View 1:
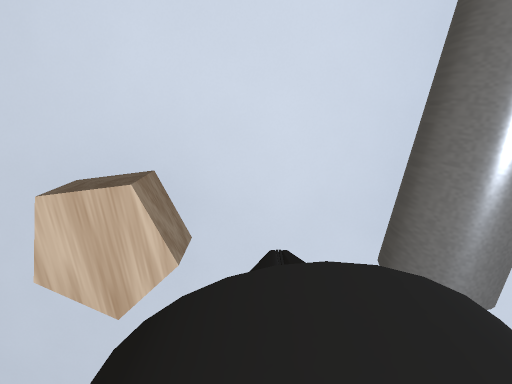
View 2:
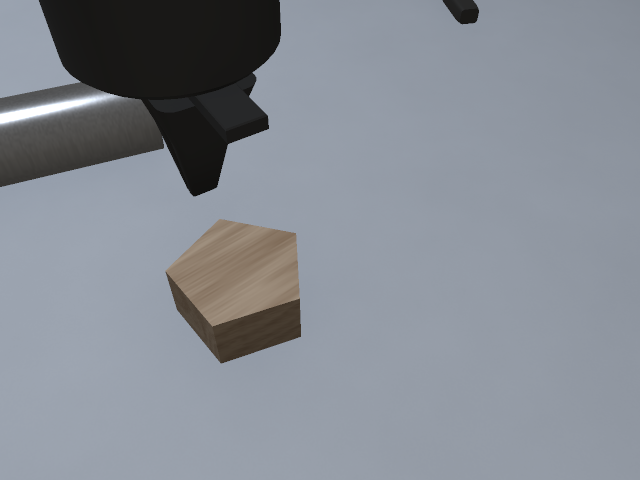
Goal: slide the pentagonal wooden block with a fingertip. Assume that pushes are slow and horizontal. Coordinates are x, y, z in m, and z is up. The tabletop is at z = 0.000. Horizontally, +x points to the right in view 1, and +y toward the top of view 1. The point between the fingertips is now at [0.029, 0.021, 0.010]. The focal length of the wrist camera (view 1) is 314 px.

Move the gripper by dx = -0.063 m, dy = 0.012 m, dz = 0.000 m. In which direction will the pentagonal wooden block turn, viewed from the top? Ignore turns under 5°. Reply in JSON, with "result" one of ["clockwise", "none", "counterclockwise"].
{"result": "none"}

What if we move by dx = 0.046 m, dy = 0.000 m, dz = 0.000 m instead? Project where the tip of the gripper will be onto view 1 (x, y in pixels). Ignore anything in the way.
[392, 262]

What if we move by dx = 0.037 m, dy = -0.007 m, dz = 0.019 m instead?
[385, 307]

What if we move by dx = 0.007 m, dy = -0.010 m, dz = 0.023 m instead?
[302, 321]

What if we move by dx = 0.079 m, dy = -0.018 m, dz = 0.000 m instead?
[464, 300]
